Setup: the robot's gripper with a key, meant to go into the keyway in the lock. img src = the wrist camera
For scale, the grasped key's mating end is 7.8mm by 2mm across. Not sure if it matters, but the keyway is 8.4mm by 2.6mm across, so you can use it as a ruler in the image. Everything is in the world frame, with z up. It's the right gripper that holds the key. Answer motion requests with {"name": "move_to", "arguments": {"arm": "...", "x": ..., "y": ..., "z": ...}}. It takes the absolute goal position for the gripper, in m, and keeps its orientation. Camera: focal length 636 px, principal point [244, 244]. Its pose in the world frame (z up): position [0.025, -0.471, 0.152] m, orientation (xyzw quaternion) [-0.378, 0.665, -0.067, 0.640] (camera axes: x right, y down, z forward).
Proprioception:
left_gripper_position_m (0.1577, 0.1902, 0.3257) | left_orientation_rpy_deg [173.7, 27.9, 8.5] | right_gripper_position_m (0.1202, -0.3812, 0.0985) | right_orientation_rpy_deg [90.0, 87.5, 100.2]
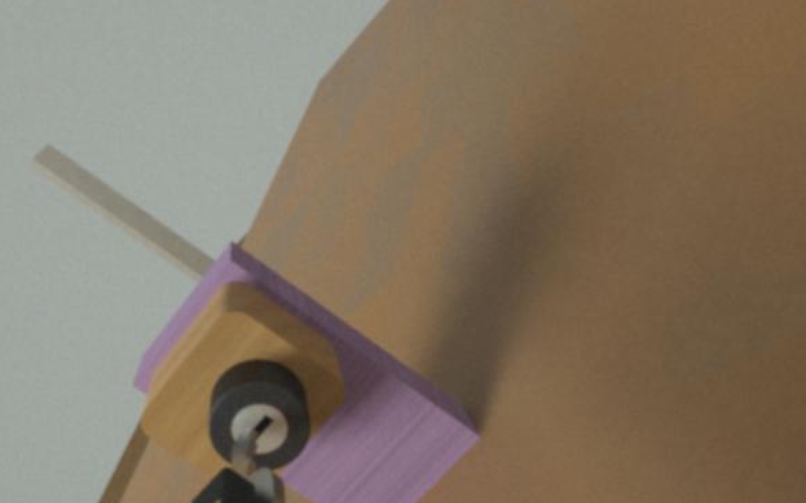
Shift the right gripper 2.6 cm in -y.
{"name": "move_to", "arguments": {"arm": "right", "x": 0.1202, "y": -0.4072, "z": 0.0985}}

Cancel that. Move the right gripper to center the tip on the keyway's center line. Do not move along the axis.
{"name": "move_to", "arguments": {"arm": "right", "x": 0.1206, "y": -0.3833, "z": 0.0957}}
